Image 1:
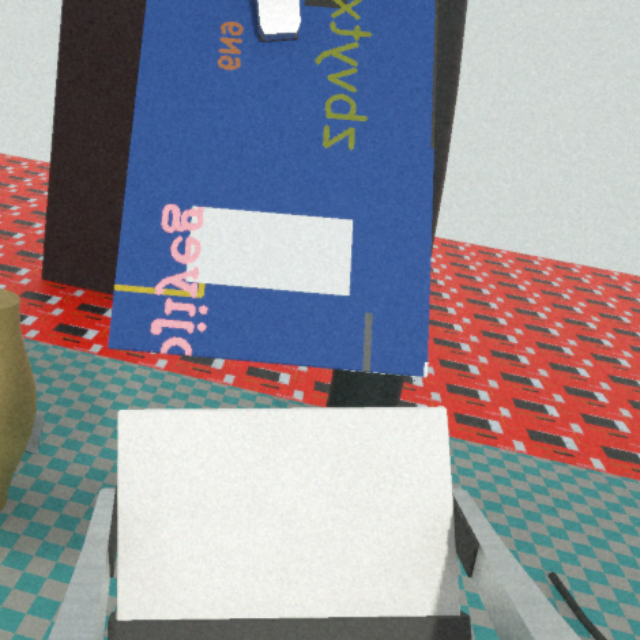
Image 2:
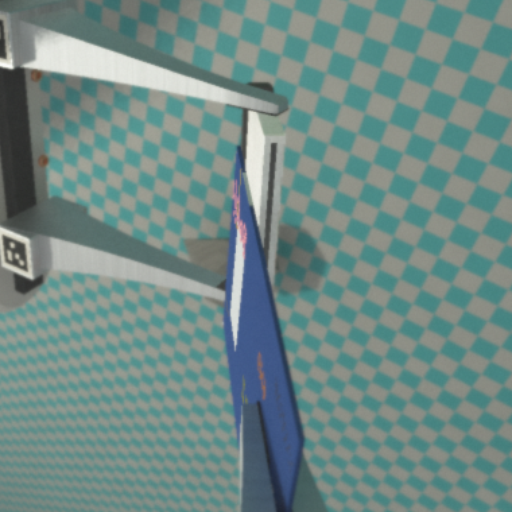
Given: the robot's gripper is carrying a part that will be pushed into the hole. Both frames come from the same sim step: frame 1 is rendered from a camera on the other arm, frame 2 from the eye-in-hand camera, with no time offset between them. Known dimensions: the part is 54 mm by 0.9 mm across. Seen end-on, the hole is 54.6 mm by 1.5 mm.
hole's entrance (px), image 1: (280, 408)
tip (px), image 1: (266, 362)
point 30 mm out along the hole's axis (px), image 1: (275, 248)
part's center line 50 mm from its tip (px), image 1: (285, 91)
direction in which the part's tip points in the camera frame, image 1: [-0.09, 0.98, -0.19]
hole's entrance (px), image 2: (267, 239)
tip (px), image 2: (230, 240)
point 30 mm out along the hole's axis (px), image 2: (282, 302)
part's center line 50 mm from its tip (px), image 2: (253, 385)
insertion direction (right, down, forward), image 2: [0.02, -0.49, 0.87]
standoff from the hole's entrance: 7 mm
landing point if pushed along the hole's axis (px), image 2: (229, 227)
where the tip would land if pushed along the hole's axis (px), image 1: (267, 406)
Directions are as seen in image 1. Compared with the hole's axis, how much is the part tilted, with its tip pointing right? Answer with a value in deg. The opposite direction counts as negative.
-6
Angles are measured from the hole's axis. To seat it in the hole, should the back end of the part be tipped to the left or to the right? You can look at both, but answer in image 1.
left
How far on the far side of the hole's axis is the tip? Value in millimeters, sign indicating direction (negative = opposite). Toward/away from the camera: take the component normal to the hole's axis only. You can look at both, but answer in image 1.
-11
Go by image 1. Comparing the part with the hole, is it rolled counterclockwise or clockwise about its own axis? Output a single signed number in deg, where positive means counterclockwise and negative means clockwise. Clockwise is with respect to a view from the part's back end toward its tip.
-1
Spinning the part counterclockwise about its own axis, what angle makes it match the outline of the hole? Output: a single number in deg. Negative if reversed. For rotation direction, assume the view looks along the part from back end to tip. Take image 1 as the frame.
1
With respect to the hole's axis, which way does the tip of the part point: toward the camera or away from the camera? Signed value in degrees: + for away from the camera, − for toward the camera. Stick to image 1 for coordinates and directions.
-2
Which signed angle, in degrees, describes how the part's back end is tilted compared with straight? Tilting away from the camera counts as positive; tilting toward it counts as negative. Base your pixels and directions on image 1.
+2°
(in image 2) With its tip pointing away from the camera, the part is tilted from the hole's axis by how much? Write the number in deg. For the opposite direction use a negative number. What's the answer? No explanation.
-6
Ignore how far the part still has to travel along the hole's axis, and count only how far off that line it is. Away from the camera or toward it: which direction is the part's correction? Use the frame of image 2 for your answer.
Away from the camera.
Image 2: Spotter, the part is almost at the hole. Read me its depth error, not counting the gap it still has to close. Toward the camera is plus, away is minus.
+6 mm
